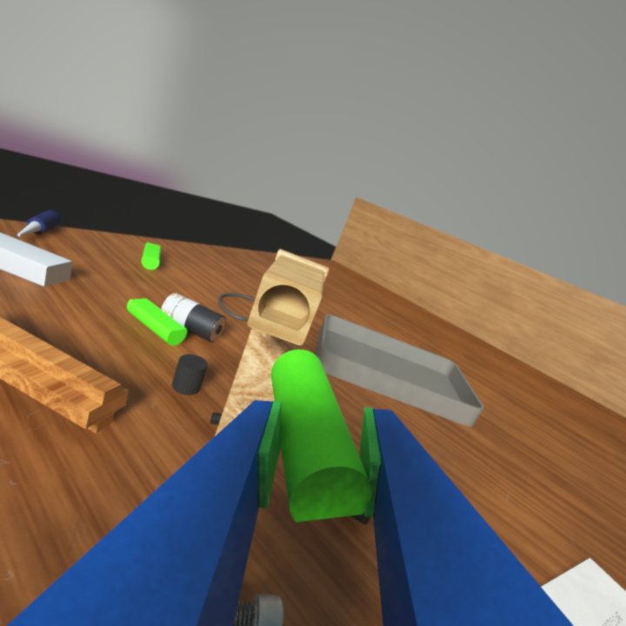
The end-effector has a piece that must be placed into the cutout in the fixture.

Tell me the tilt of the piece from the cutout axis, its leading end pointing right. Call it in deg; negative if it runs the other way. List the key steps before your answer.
Leading end at (297, 373)
50 mm back along its center line: (326, 481)
If it were straight, that would be at (275, 475)
The difference has a component of 50.5 px right
At about 4.34 px/mm, that's 50.5 / 4.34 = 11.6 mm
Its rear end leans asin(11.6 / 50) = 13° that way, so its leading end points left
Final answer: -13

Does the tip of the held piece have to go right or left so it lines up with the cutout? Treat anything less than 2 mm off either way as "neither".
Left

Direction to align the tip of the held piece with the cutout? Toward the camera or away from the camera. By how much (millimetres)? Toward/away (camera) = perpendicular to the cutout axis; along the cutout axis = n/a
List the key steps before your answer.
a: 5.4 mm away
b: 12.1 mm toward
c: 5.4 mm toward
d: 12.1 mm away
Leading end at (297, 373), cutout at (283, 310)
Gap along the axis ≈ 25.3 mm
Pushed straight in, it lands at (303, 344)
Its miss has a component of 27.7 px away from the camera
Scale that way ≈ 2.28 px/mm
Offset = 27.7 / 2.28 = 12.1 mm
Final answer: b

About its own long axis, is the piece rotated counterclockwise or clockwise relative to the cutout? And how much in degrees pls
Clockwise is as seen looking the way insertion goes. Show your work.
Across its leading end, its midline runs from (271, 374) to (322, 372)
Matched to the cutout, that would run from (272, 367) to (321, 379)
So it's rolled about 18° counterclockwise
Final answer: Counterclockwise, 18°

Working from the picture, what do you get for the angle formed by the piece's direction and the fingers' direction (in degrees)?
14°

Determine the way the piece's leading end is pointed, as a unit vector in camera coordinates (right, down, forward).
[-0.18, -0.36, 0.92]

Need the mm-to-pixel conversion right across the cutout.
2.5
